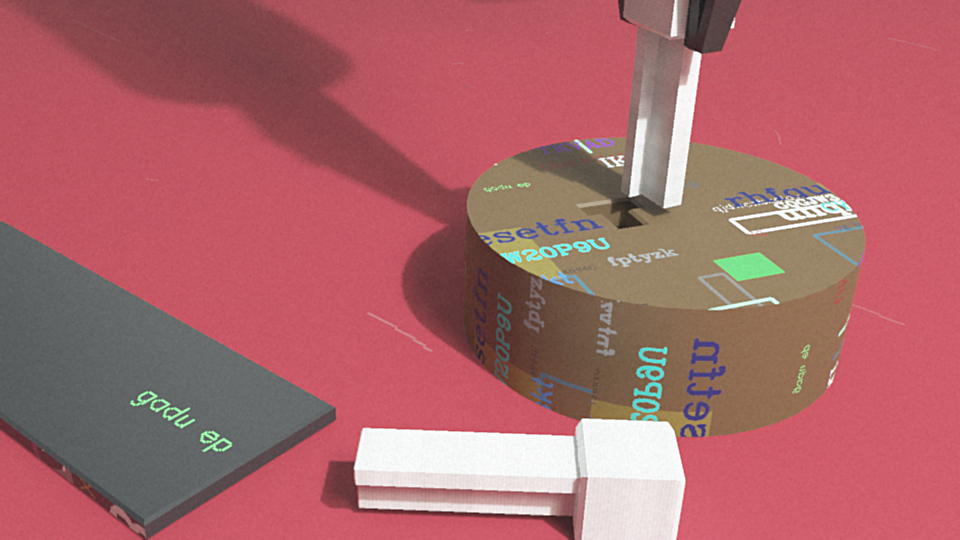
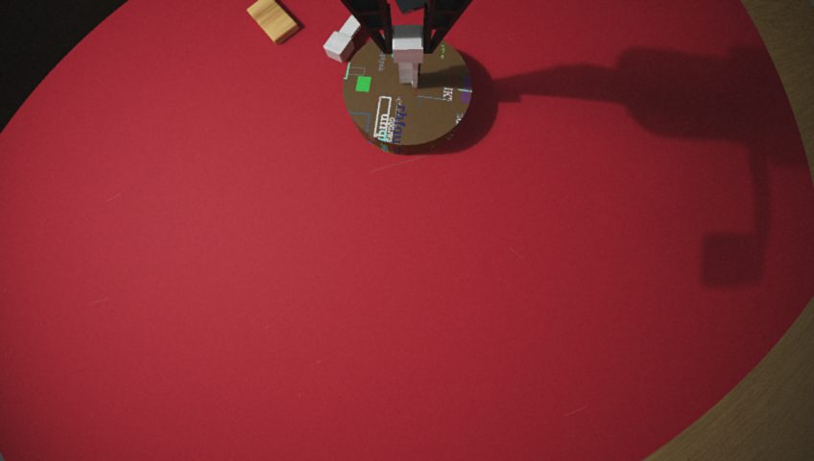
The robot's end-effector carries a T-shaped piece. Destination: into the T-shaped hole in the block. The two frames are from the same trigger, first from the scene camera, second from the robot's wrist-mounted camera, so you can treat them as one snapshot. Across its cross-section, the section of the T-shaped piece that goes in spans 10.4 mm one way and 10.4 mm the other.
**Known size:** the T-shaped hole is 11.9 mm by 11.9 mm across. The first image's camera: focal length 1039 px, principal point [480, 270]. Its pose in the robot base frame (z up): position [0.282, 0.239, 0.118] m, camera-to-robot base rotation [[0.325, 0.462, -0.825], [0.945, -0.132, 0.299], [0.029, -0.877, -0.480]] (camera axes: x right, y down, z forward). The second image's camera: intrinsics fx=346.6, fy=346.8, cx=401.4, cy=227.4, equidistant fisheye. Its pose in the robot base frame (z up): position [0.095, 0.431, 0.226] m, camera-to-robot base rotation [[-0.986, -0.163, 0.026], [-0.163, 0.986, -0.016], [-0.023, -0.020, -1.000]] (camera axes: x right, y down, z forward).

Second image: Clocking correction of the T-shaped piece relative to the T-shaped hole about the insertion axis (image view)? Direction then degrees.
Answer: CW 7 deg
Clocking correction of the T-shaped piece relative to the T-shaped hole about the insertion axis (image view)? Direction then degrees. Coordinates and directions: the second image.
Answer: CW 7 deg
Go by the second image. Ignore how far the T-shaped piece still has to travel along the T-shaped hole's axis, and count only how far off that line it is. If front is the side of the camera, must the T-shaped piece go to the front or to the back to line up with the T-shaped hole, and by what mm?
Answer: To the back, 8.1 mm.
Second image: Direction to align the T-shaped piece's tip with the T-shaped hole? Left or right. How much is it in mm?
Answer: Right, 1.3 mm
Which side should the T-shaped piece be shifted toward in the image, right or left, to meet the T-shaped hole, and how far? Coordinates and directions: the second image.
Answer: Right, 1.3 mm
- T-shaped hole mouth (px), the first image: [618, 213]
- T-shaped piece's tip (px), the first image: [656, 197]
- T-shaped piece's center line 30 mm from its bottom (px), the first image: [673, 54]
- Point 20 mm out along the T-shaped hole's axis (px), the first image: [628, 120]
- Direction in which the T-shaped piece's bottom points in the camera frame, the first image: [-0.03, 0.88, 0.48]
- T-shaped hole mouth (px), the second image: [410, 70]
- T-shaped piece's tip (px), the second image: [408, 80]
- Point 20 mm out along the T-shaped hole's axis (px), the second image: [410, 55]
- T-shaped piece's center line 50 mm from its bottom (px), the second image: [407, 37]
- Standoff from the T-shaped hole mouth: 2.5 mm
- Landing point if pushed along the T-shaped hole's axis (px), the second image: [408, 81]
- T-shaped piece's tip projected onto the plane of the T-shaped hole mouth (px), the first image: [654, 208]
